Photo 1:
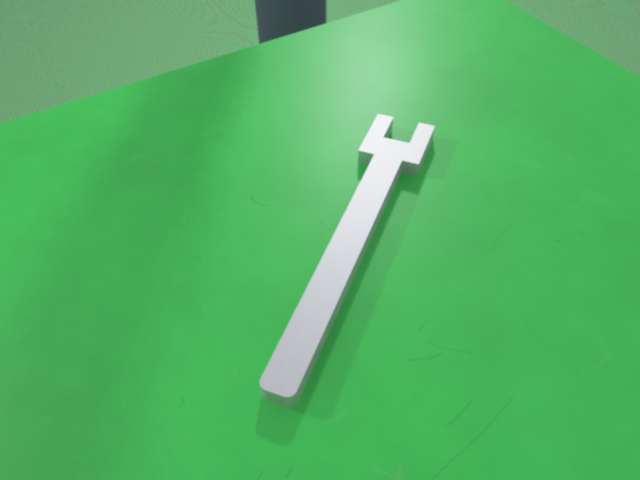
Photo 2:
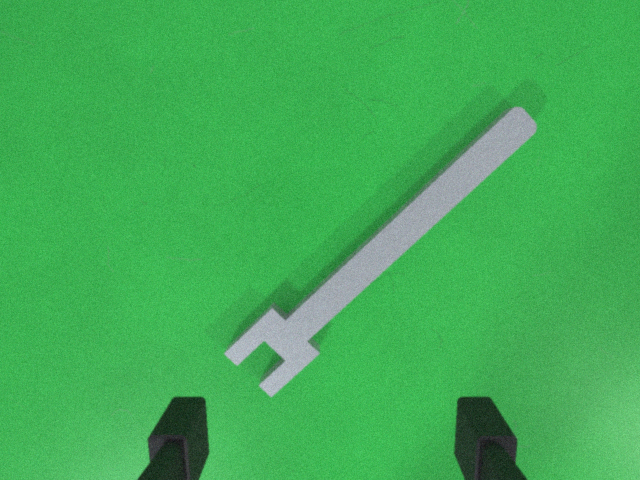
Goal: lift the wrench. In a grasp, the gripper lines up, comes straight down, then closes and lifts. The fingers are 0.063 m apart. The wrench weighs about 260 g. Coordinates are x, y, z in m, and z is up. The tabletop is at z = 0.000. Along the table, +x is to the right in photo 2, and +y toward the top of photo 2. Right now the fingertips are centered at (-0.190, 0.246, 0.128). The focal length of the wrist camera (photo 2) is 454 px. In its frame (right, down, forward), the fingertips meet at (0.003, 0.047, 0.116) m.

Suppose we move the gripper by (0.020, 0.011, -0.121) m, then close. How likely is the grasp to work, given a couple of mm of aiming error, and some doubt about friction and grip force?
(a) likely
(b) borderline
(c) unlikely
b
